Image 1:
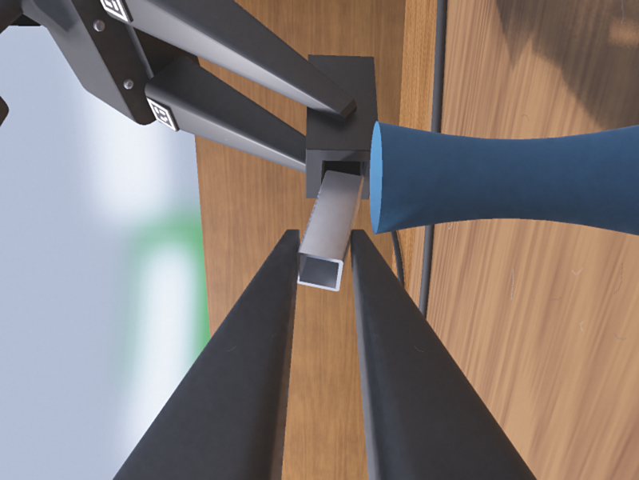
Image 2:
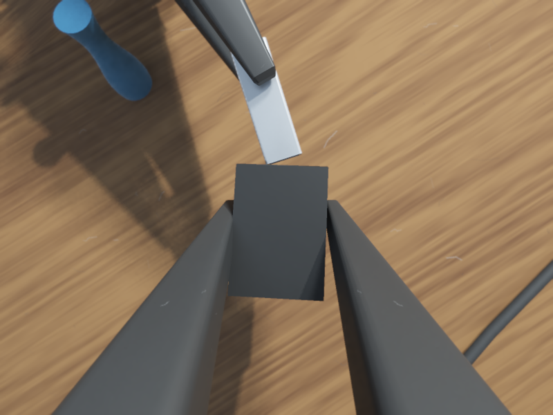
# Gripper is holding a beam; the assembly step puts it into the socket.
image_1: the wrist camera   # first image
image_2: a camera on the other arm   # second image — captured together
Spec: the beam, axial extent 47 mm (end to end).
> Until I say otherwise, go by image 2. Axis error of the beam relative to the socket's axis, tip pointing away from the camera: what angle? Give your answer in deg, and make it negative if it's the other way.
+11
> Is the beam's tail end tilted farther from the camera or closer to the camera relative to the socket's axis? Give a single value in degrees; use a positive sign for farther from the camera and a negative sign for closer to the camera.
-11
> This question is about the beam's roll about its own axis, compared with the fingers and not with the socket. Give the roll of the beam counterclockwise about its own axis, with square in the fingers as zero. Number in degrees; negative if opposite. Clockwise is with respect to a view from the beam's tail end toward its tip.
-4
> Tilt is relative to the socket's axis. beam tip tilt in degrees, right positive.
21
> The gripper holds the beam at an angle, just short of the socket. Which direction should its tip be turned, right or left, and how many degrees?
Left, 21 degrees
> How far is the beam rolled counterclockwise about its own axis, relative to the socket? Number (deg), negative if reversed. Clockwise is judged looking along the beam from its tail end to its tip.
0
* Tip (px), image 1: [343, 188]
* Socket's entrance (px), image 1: [343, 174]
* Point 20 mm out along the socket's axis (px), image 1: [344, 217]
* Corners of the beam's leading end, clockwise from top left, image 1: [326, 169], [364, 176], [359, 206], [323, 199]
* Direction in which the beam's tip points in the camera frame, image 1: [0.20, -0.66, 0.72]
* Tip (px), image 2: [284, 159]
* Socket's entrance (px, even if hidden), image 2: [279, 173]
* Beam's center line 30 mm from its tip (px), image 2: [262, 89]
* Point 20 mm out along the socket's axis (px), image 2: [282, 126]
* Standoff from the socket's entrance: 6 mm
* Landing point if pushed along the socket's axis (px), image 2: [283, 173]
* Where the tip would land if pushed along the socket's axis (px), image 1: [342, 176]
